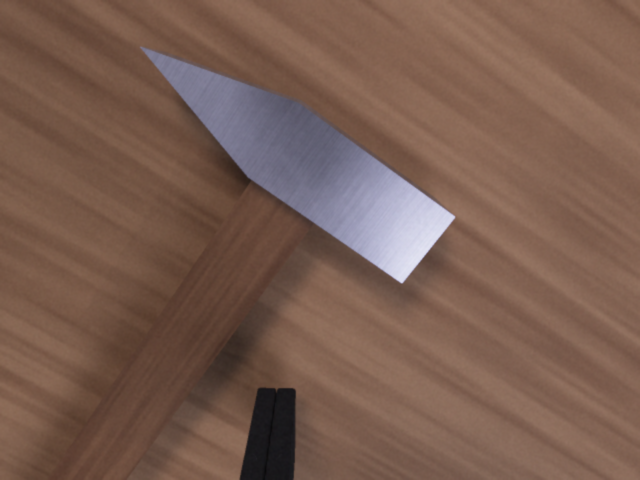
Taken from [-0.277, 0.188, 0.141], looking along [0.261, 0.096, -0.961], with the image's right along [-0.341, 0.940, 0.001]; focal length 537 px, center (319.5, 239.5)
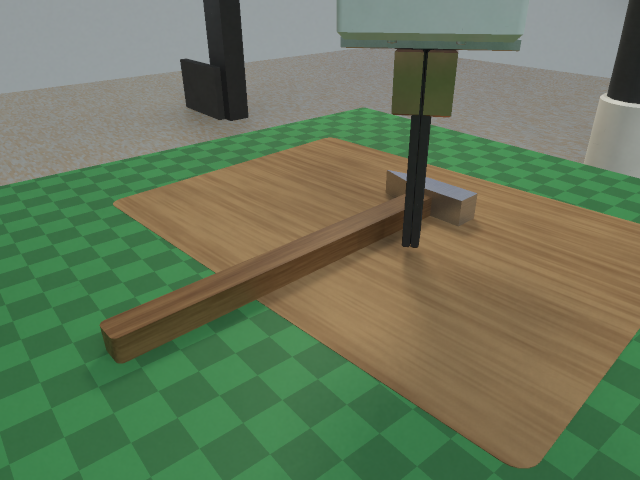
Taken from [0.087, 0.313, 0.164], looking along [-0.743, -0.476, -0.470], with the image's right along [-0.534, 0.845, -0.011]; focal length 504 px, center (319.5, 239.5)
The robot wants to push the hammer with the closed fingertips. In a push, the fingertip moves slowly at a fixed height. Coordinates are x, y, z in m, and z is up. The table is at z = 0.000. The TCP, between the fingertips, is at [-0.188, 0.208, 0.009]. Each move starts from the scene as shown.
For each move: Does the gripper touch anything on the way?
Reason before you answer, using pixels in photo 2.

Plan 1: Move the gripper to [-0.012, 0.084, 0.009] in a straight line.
Path of the gripper's tip: [411, 240] to [45, 319]
Height above the table: 0.009 m to 0.009 m
After 0.046 m, a finger hits the hammer at [342, 237].
Answer: Yes.

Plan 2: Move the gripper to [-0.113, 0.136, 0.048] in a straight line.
Path of the gripper's tip: [411, 240] to [247, 202]
Height above the table: 0.009 m to 0.048 m
Nothing is in the way.
Answer: No.

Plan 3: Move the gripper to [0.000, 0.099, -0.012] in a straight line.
Path of the gripper's tip: [411, 240] to [52, 377]
Height above the table: 0.009 m to -0.012 m
After 0.061 m, a finger hits the hammer at [324, 245].
Answer: Yes.
